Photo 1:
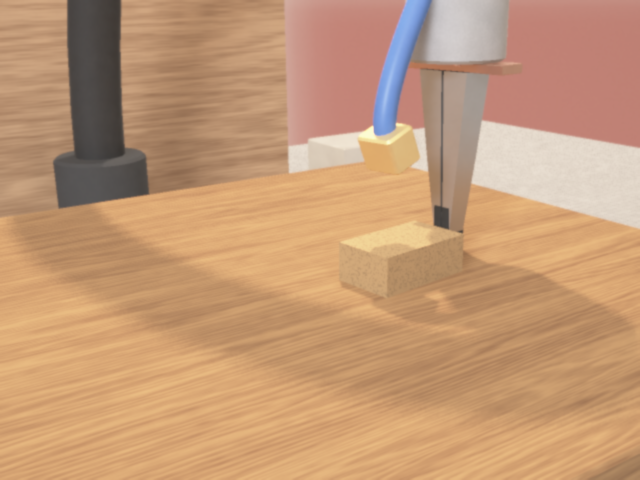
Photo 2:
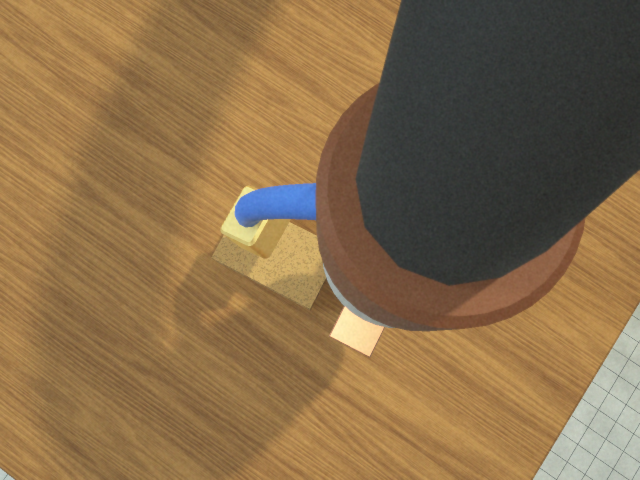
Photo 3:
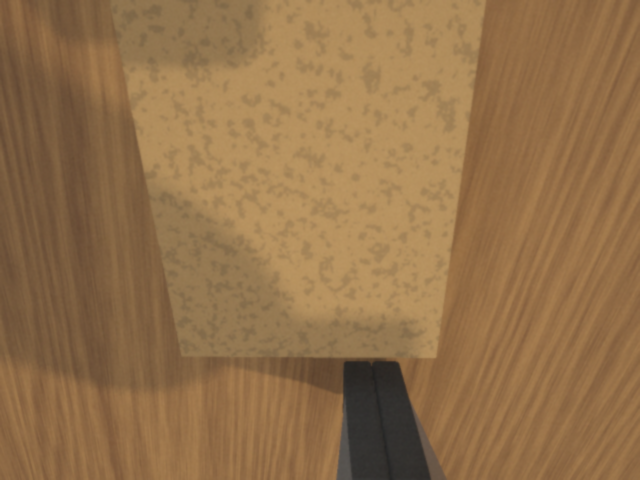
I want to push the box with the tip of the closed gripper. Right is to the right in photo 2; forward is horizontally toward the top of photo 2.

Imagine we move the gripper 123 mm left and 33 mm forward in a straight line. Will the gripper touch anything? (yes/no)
yes
